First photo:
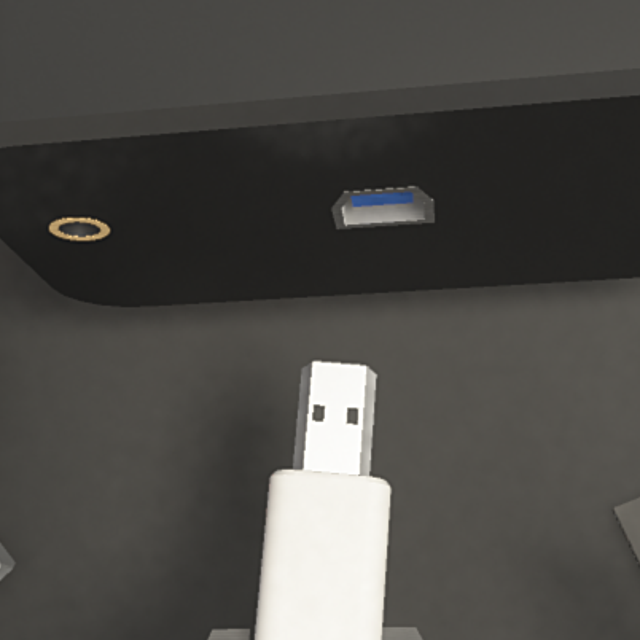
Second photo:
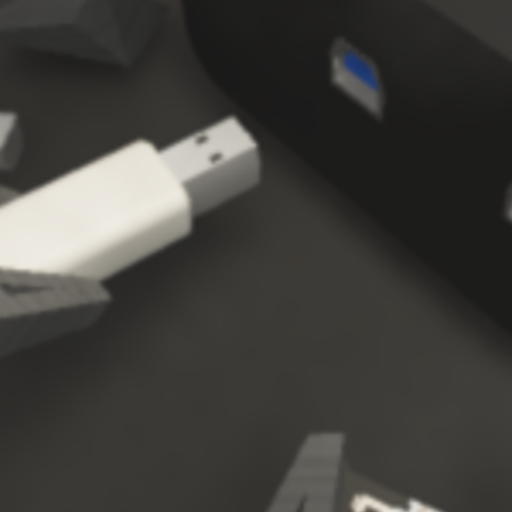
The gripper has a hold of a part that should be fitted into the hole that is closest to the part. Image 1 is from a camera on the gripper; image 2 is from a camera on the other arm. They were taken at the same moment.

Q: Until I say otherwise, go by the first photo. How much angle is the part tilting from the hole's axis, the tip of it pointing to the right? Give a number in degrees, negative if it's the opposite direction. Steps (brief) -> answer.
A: Tip at (339, 371)
20 mm back along its center line: (324, 558)
If it were straight, that would be at (345, 560)
The difference has a component of 20.7 px to the left
At about 9.76 px/mm, that's 20.7 / 9.76 = 2.1 mm
Its tail end leans asin(2.1 / 20) = 6° that way, so its tip points to the right
=> 6
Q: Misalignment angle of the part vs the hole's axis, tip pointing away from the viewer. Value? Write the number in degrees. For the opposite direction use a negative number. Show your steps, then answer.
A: If it were straight, the part would be seen about 76° from end-on
It's seen about 74° from end-on
Its tail end leans 76 - 74 = 2° toward the viewer, so its tip points away from the viewer
=> 2
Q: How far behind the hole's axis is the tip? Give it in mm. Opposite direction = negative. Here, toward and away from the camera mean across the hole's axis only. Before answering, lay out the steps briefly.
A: The first photo: tip at (339, 371), hole at (382, 208)
The second photo: tip at (245, 146), hole at (356, 76)
Let g be the gap along the axis, d the offset away from the first photo's camera, and s the offset to the right in the first photo
s ≈ -5.3 mm
In the first photo it looks 17.2 mm out along the axis: 0.93 g + 0.38 d + 0.01 s = 17.2
In the second photo it looks -0.3 mm across the axis (down is positive): 0.55 d + 0.84 s = -0.3
Solving: g = 15.5 mm, d = 7.5 mm
=> 7.5
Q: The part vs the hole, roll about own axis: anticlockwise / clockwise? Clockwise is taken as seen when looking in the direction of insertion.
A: clockwise
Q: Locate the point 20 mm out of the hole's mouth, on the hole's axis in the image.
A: (391, 393)
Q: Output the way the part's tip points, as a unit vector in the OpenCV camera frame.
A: [0.10, -0.95, 0.31]
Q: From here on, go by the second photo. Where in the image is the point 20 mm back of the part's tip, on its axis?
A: (113, 213)
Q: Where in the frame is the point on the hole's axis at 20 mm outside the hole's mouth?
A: (241, 152)
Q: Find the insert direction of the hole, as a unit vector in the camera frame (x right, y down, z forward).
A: [0.71, -0.51, 0.48]
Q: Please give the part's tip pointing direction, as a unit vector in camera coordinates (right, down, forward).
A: [0.78, -0.43, 0.46]
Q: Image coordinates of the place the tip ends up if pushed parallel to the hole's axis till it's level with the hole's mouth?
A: (329, 91)
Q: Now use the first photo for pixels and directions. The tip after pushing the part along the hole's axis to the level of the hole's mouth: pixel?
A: (334, 236)
